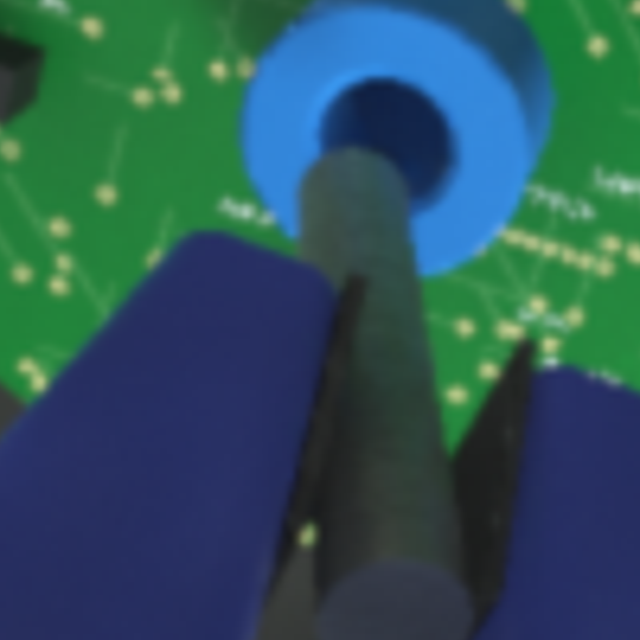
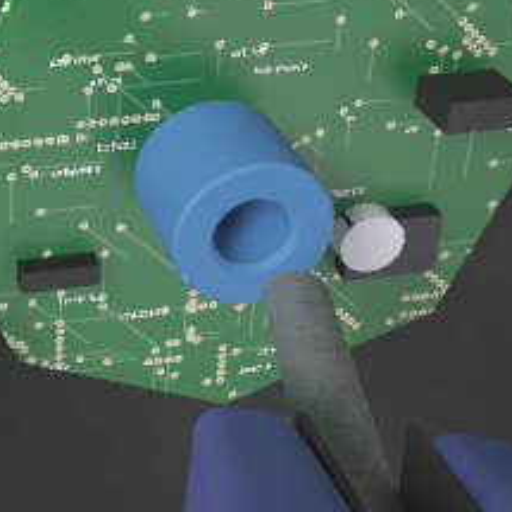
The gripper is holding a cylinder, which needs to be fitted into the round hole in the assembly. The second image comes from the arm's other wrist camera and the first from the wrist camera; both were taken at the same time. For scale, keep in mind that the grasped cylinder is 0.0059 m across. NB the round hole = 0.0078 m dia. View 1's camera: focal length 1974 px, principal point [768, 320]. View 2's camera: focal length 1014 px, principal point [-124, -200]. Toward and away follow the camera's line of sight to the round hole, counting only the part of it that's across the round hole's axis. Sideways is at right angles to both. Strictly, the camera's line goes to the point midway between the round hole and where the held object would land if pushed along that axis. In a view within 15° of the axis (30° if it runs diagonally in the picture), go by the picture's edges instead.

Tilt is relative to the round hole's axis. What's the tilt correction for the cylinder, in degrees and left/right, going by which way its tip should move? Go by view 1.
15° right
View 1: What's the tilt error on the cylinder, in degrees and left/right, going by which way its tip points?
15° left
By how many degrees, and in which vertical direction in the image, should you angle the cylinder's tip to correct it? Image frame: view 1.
7° down
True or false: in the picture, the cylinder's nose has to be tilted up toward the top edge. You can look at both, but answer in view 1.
False
